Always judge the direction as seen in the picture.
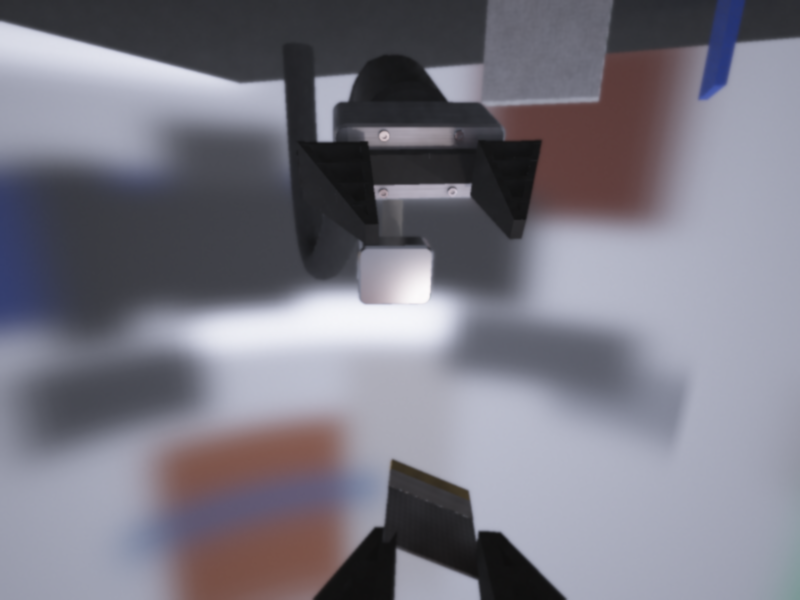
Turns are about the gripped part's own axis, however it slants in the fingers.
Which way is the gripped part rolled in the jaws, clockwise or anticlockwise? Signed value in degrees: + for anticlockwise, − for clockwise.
-23
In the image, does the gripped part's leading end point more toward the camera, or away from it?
away
